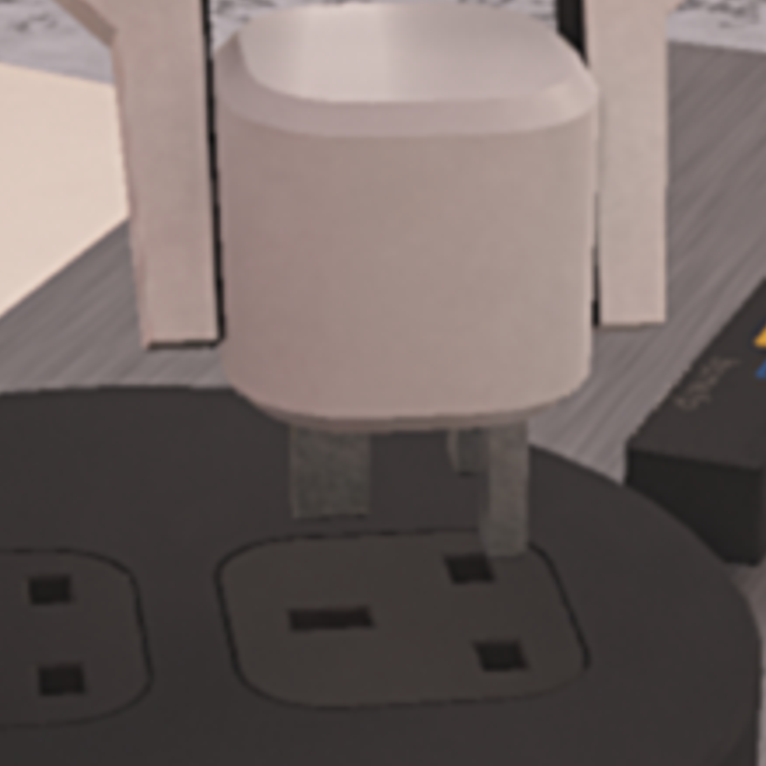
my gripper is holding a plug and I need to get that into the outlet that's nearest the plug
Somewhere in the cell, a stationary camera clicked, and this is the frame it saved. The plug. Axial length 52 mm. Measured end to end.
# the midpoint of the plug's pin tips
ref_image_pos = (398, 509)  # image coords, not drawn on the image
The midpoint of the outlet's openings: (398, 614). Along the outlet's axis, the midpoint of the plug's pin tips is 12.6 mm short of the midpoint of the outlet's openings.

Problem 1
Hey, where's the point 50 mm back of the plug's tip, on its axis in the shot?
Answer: (403, 66)
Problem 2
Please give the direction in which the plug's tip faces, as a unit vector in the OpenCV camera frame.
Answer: [-0.03, 0.92, 0.40]
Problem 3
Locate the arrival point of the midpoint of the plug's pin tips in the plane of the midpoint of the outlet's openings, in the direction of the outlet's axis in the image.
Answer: (397, 614)
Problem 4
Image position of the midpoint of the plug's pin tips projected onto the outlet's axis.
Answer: (399, 509)
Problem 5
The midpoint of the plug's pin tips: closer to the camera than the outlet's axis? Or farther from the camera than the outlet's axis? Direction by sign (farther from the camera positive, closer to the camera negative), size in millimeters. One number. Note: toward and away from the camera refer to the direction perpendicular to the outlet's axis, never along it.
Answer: 0
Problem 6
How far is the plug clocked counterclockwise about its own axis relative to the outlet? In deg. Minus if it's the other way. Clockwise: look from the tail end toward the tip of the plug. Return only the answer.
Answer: 0
